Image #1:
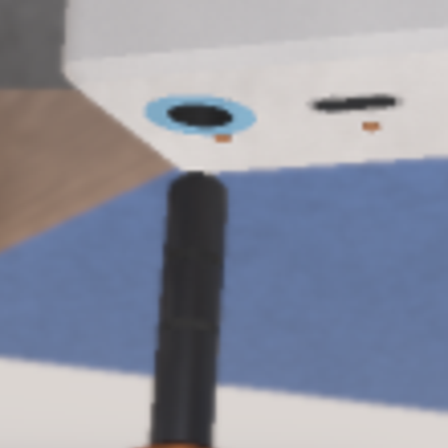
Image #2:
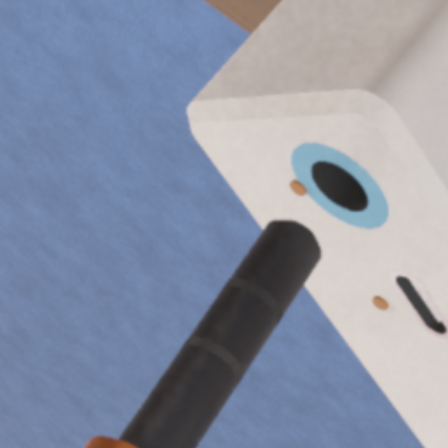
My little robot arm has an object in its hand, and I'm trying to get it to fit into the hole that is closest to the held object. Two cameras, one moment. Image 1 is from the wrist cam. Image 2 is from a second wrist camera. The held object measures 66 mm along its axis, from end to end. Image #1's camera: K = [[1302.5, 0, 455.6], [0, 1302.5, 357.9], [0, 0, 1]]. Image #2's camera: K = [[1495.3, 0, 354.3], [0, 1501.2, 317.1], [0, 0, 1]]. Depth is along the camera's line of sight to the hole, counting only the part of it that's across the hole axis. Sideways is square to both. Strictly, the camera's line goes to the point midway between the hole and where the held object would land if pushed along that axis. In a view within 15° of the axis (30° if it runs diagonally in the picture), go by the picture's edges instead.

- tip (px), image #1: (199, 180)
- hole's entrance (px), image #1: (200, 115)
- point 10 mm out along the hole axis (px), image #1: (197, 205)
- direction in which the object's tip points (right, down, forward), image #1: [0.01, -0.96, 0.29]
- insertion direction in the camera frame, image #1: [0.00, -0.98, 0.18]
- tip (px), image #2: (298, 235)
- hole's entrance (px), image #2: (339, 186)
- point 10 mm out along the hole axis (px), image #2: (283, 256)
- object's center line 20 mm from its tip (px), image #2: (194, 388)
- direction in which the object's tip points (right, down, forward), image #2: [0.46, -0.73, 0.50]
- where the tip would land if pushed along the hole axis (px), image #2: (337, 186)
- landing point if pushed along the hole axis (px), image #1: (201, 116)

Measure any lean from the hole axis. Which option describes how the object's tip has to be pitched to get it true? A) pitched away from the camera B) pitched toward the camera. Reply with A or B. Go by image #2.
B

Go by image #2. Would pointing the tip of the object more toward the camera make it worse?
No

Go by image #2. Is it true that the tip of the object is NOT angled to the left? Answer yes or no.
no

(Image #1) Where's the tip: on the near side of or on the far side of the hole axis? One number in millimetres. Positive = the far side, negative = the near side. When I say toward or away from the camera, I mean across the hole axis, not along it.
0.3
